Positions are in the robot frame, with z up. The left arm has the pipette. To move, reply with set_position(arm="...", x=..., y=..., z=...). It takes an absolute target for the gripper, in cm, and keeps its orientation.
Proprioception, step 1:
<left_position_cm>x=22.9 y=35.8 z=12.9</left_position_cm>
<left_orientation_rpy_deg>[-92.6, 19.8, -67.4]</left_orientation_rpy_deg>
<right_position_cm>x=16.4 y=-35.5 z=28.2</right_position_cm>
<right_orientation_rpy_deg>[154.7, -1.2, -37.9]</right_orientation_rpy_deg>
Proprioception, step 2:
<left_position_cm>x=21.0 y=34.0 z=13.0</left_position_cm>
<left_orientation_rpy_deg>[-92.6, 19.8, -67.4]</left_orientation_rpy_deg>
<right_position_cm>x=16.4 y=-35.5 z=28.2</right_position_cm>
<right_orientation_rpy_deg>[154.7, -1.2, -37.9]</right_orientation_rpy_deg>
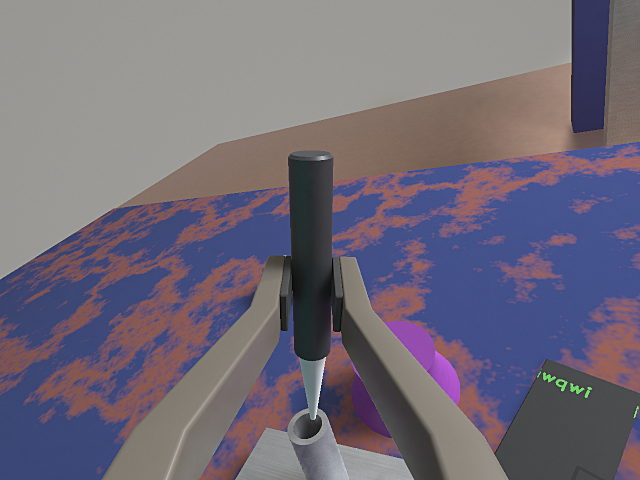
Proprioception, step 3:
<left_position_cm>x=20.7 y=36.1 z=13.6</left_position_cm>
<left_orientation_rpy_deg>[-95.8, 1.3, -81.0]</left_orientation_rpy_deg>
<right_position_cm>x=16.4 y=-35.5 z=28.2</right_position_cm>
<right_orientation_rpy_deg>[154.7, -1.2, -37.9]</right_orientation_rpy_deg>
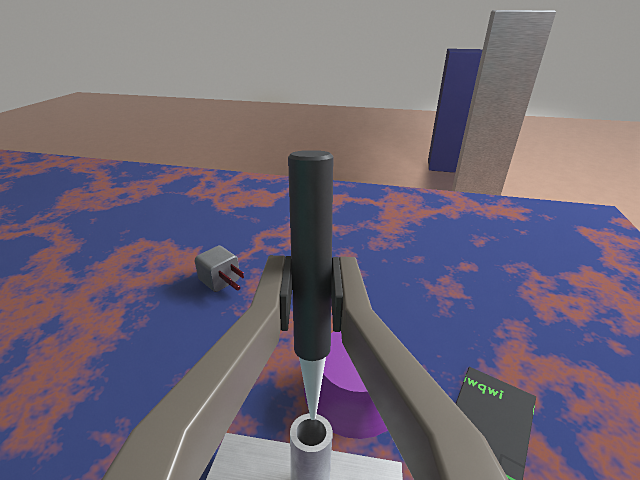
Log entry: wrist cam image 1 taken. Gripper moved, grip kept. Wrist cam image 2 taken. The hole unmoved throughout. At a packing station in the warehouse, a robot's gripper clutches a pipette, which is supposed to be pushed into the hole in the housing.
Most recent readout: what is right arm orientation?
[154.7, -1.2, -37.9]
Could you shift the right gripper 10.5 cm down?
set_position(arm="right", x=16.4, y=-35.5, z=17.7)
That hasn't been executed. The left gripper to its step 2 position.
set_position(arm="left", x=21.0, y=34.0, z=13.0)
